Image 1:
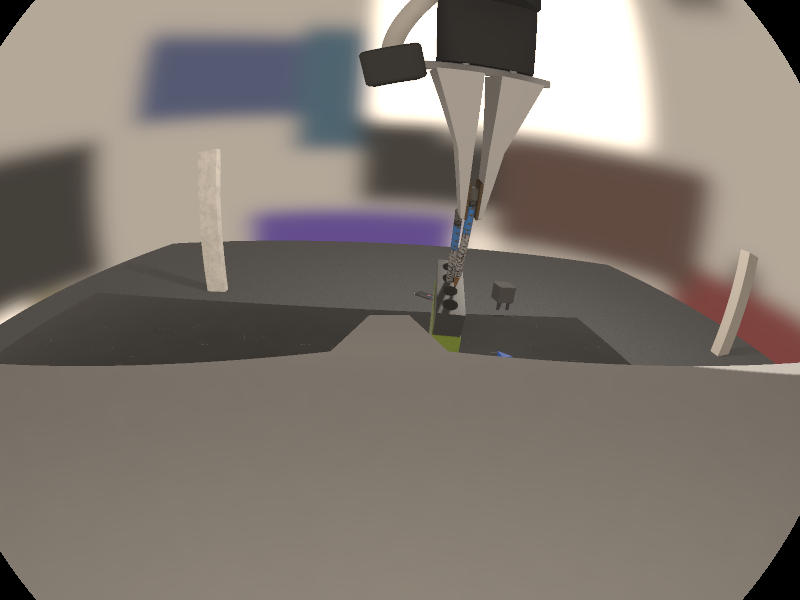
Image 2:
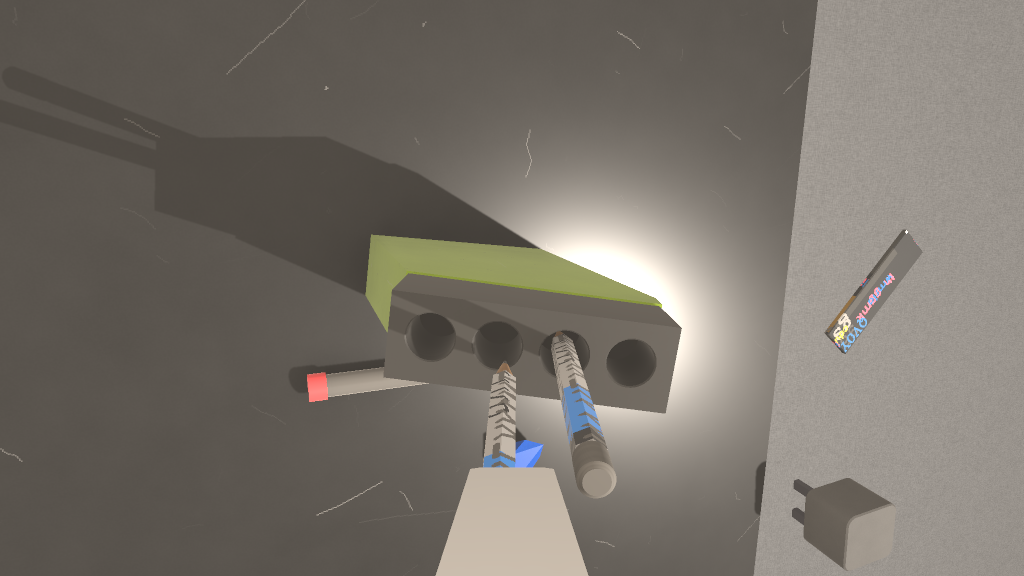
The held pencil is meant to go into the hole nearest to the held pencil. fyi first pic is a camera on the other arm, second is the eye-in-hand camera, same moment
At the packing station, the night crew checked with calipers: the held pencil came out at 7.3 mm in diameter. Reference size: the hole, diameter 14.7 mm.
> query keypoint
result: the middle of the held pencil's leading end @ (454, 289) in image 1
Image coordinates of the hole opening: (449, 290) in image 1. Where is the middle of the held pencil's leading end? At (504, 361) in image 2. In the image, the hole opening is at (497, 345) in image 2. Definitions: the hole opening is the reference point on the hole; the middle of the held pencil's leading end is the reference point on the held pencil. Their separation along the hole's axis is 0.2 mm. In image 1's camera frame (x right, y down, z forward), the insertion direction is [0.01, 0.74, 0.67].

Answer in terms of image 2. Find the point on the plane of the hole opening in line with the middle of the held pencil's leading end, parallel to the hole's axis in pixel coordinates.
(504, 361)

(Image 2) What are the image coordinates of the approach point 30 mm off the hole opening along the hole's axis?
(494, 378)

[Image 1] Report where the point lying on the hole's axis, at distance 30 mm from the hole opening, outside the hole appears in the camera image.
(453, 265)

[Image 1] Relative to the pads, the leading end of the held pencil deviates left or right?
Left

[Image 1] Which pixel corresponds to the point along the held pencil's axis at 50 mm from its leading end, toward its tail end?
(463, 246)

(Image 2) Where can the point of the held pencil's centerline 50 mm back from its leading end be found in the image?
(500, 437)

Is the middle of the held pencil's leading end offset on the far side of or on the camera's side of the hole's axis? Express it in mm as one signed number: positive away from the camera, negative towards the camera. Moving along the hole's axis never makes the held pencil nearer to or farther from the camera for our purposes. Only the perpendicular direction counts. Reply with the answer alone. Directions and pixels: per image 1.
3.4

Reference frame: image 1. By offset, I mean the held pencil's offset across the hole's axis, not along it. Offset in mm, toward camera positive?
-3.4 mm

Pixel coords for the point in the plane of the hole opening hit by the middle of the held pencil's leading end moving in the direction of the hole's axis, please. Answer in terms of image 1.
(454, 289)

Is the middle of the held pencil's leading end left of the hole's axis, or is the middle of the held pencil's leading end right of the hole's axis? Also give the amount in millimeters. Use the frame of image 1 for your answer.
Right, 4.2 mm

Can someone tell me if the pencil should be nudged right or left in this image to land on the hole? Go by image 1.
It should be nudged left.
